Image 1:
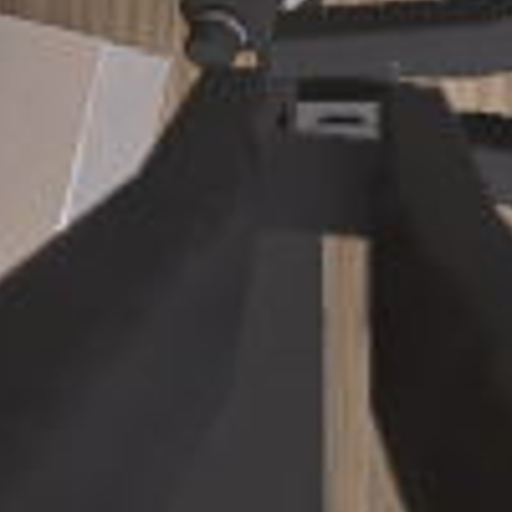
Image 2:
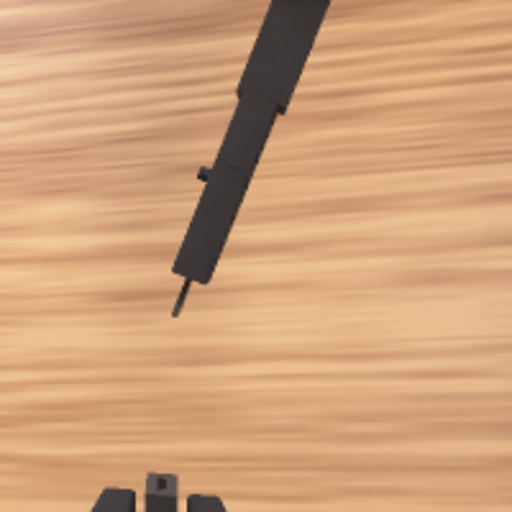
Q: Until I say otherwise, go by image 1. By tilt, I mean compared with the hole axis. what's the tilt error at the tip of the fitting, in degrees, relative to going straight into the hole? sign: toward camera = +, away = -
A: -19°
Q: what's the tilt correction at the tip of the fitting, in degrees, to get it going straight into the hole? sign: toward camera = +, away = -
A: +19°
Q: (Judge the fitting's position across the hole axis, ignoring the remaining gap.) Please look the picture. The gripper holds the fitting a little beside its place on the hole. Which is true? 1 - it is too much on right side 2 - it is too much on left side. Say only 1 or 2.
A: 2
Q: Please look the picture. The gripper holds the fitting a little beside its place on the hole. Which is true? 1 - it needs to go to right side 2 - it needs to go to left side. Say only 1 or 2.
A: 1
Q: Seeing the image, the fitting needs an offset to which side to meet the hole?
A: The right
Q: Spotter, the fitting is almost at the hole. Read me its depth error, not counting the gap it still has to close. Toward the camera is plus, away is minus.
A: +1 mm
